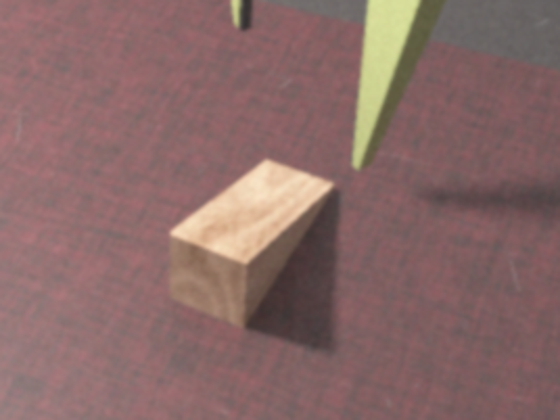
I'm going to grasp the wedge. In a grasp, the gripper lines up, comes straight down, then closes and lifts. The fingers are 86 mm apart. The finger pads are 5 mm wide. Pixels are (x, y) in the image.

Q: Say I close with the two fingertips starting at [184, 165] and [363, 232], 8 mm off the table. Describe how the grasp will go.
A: It's held firmly, and lifts cleanly.
